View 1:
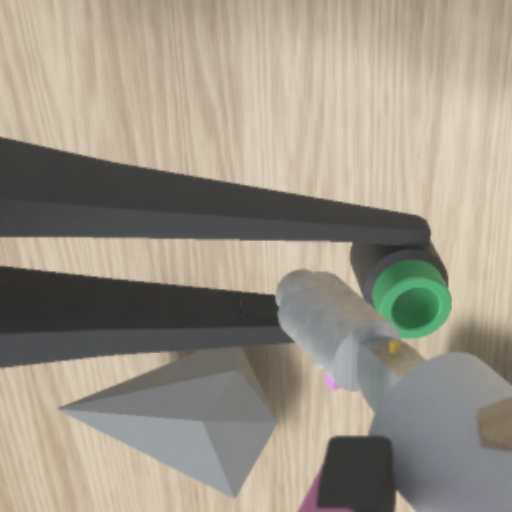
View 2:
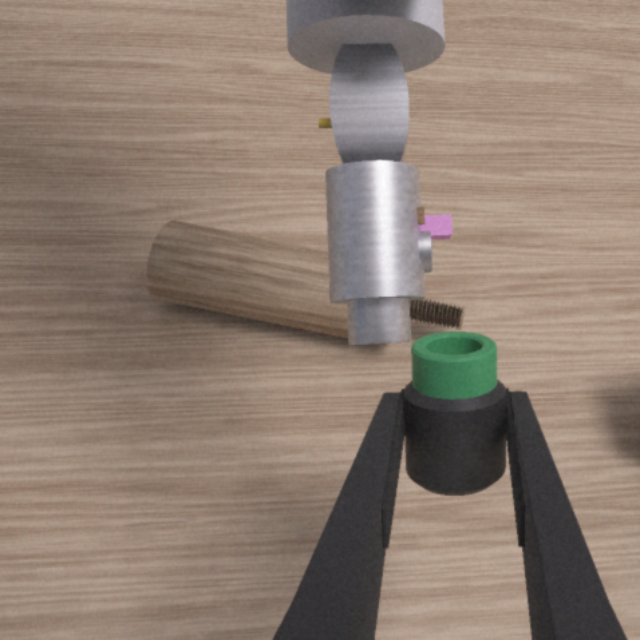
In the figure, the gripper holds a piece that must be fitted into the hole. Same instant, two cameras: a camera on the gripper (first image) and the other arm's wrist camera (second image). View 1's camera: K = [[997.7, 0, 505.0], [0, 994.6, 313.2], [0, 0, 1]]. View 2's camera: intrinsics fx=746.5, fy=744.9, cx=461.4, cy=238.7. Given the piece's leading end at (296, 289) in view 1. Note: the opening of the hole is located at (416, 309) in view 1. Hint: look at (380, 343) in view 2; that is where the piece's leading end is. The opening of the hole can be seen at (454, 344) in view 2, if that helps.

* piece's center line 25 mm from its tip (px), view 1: (373, 361)
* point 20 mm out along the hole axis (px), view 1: (443, 368)
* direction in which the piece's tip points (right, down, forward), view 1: [-0.62, -0.47, 0.63]
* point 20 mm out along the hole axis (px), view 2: (452, 228)
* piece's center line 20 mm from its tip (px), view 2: (373, 196)
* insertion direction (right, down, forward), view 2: [0.01, 0.98, 0.20]
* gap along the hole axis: 9.4 mm
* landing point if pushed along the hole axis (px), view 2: (382, 409)
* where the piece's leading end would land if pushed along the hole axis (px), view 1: (288, 262)
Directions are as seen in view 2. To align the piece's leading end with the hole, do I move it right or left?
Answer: right
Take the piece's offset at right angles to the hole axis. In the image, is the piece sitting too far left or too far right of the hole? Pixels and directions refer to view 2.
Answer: Left
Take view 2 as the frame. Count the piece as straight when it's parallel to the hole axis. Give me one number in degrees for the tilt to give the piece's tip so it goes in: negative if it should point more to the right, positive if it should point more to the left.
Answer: +1.5°
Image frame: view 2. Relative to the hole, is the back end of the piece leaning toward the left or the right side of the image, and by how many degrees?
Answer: Toward the left side, 1.5 degrees
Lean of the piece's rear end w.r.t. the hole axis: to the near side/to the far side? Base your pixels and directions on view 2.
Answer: far side
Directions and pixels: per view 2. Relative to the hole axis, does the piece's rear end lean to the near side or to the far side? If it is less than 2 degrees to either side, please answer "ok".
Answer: far side
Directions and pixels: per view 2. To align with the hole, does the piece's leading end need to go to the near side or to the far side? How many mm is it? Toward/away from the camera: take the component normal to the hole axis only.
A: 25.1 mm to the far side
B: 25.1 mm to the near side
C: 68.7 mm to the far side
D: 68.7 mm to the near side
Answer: A
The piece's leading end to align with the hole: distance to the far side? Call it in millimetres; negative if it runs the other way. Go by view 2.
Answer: 25.1
